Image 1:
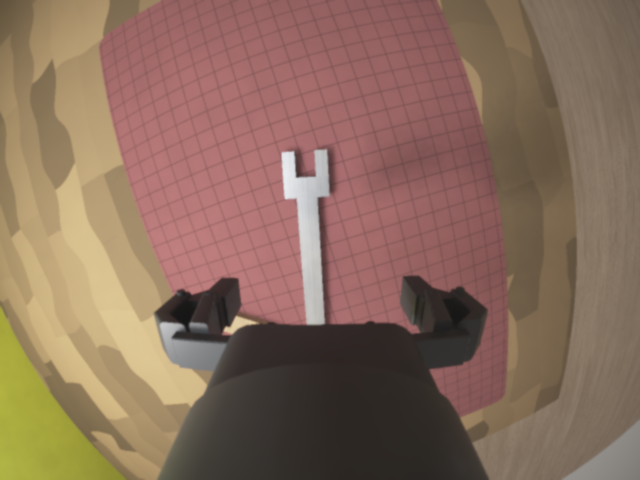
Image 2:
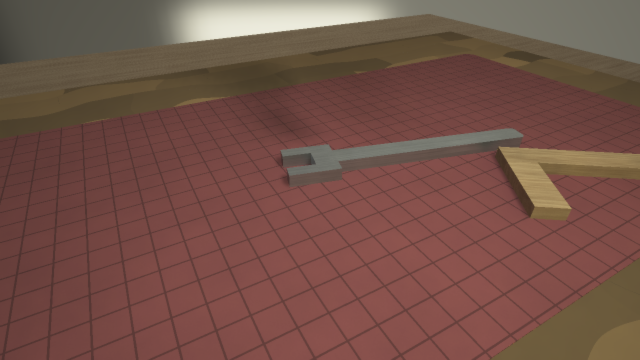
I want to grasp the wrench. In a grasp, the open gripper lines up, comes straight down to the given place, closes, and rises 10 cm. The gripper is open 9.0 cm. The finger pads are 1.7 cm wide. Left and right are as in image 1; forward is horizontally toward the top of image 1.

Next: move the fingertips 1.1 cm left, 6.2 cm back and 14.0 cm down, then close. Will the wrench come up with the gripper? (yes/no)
yes

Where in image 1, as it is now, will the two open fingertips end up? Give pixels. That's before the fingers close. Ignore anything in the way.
[267, 290] and [351, 289]

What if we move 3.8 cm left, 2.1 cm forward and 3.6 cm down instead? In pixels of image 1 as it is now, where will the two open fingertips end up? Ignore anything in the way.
[198, 239] and [331, 238]

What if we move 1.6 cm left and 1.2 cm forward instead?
[211, 271] and [374, 271]

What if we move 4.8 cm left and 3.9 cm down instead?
[190, 266] and [316, 267]

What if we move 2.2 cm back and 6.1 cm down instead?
[262, 285] and [378, 284]

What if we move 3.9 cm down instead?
[254, 268] and [386, 267]

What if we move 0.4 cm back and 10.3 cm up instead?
[164, 447] and [479, 445]

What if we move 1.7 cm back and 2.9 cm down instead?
[253, 296] and [387, 295]

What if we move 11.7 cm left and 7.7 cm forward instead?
[70, 170] and [184, 152]
